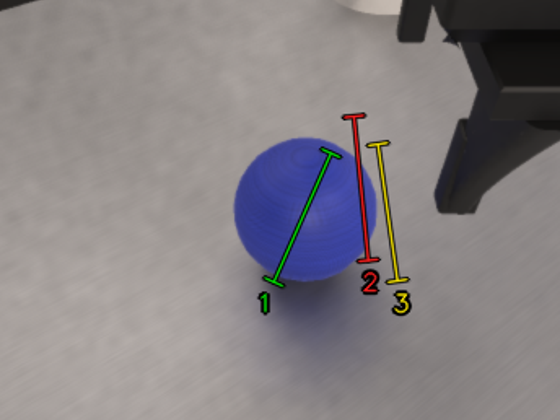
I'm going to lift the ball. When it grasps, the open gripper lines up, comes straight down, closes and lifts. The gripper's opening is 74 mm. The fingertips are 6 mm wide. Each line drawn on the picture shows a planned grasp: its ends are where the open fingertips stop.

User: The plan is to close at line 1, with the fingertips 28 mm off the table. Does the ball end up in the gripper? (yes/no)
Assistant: yes
